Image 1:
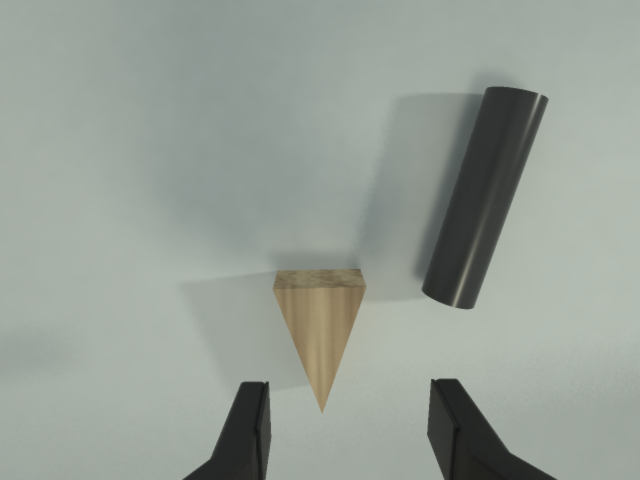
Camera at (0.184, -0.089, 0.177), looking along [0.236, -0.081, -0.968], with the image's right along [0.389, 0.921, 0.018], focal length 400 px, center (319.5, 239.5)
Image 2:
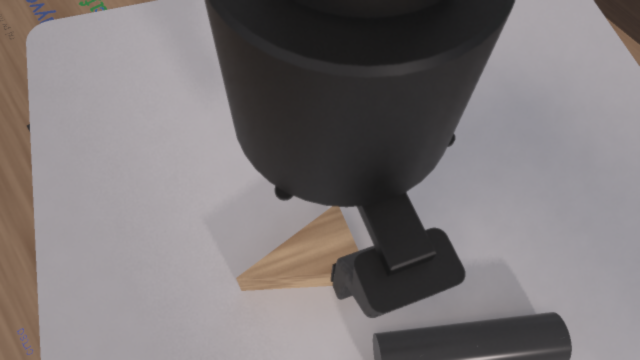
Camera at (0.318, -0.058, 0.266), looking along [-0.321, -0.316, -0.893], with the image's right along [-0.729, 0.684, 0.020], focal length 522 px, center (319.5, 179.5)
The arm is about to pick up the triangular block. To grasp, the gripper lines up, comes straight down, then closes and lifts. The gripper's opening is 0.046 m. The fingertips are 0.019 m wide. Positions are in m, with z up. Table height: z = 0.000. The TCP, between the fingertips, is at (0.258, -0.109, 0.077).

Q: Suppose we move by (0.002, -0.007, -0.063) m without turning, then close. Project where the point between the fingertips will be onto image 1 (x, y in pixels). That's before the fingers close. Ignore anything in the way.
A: (322, 324)

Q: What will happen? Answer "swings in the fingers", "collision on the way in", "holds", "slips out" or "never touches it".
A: holds

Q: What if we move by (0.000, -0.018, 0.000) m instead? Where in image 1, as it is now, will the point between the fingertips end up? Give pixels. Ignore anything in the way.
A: (292, 429)

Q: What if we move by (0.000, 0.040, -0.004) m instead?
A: (475, 351)

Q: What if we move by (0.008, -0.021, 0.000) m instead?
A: (294, 453)

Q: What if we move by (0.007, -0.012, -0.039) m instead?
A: (319, 366)

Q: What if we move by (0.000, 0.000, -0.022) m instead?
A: (343, 365)

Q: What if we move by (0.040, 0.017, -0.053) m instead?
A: (407, 387)
